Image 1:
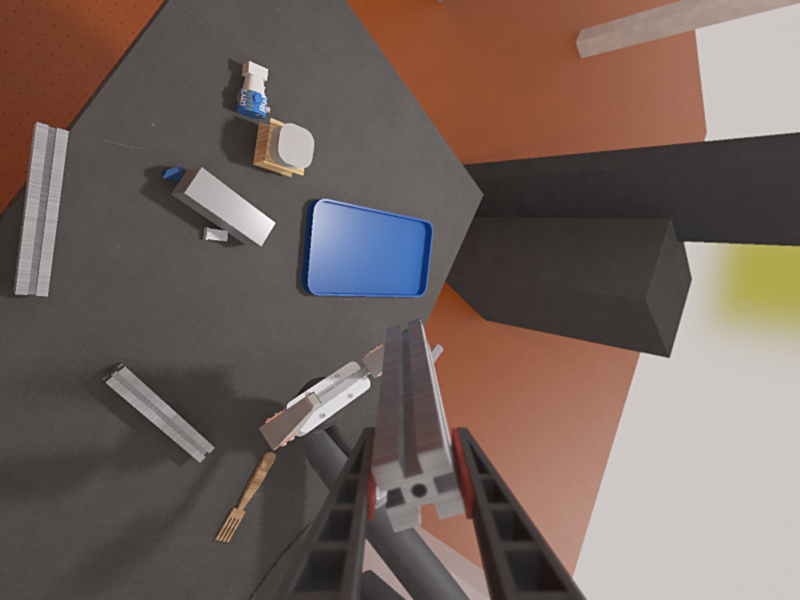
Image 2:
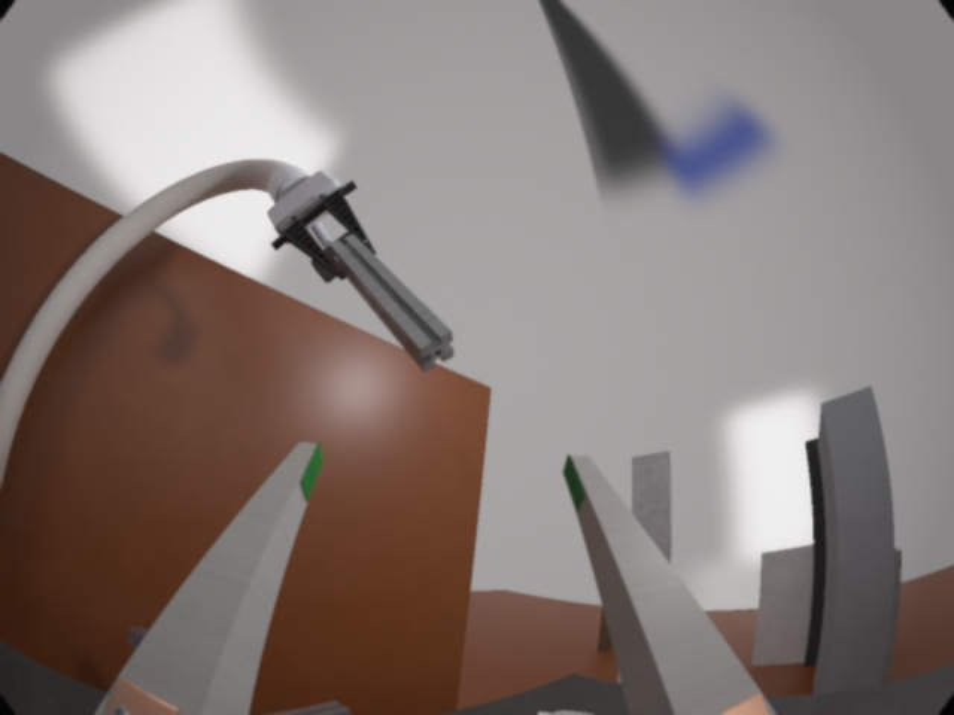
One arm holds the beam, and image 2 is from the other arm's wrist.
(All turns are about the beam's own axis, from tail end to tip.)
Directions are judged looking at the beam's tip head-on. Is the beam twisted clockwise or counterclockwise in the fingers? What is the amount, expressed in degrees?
17.7 degrees clockwise
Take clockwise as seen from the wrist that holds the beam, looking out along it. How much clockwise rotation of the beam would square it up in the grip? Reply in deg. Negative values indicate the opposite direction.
17.7
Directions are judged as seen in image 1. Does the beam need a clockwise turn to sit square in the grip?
Yes
